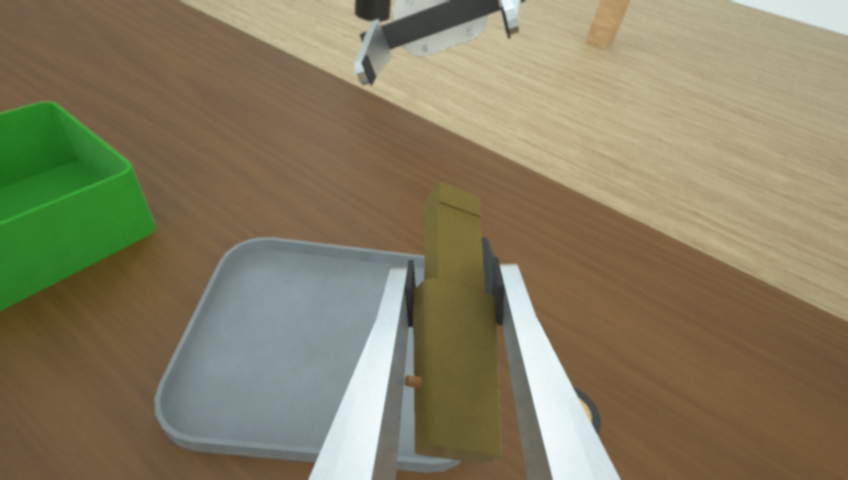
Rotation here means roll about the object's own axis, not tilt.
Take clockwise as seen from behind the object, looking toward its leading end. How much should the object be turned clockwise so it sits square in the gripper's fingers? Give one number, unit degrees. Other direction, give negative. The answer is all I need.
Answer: -31

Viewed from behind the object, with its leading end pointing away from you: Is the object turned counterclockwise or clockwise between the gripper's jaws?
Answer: Clockwise
